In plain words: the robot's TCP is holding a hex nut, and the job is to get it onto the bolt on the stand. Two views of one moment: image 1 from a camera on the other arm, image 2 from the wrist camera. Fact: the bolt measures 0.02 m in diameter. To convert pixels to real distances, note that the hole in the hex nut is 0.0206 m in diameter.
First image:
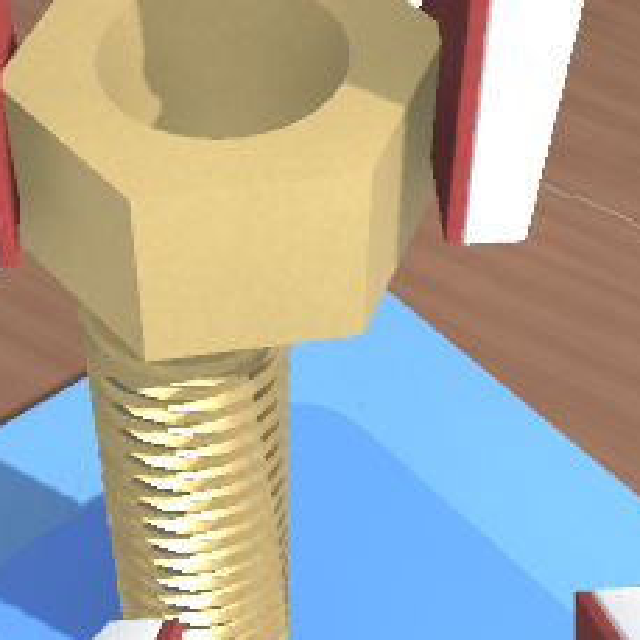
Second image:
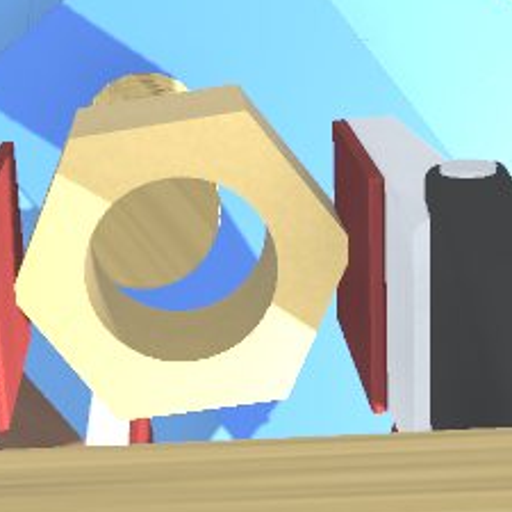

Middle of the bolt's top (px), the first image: [183, 295]
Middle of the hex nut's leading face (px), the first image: [228, 222]
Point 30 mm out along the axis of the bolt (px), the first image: [164, 4]
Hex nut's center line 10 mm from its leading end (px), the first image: [224, 128]
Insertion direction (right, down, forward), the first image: [0.04, 0.53, 0.85]
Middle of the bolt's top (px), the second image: [141, 217]
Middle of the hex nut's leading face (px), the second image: [177, 228]
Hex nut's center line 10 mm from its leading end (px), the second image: [179, 252]
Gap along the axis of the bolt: 7.8 mm
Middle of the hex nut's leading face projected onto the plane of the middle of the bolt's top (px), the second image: [176, 211]
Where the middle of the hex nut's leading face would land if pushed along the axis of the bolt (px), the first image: [230, 289]
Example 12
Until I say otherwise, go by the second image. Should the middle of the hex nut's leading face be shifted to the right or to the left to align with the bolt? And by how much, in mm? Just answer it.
4.3 mm left
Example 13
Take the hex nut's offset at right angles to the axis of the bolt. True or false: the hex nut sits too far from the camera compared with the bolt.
False
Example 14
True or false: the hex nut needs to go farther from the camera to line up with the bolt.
True
